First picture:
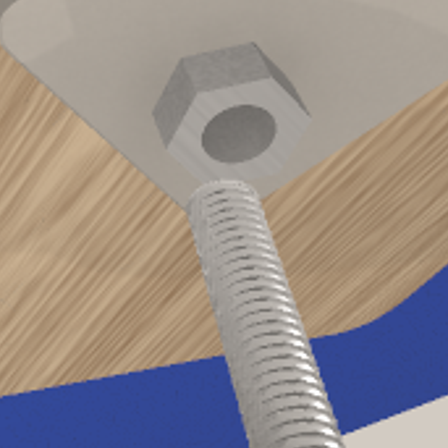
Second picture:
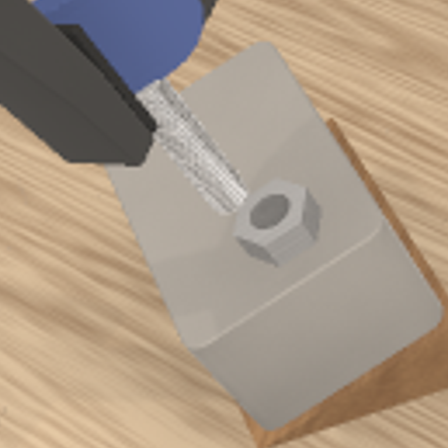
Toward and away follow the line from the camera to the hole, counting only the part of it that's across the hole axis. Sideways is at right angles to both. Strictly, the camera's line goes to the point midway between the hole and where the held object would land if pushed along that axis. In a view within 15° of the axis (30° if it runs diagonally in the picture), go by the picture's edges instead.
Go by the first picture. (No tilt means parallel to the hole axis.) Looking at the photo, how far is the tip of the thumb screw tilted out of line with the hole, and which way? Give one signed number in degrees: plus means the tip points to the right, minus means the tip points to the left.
4°
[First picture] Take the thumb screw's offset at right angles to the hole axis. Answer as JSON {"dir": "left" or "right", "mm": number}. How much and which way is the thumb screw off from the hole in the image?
{"dir": "left", "mm": 5}
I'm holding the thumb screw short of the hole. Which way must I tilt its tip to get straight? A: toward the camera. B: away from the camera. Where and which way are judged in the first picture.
B
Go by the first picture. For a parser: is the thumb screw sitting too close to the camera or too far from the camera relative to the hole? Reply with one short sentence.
It is too close to the camera.
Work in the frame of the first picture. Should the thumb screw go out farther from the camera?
Yes
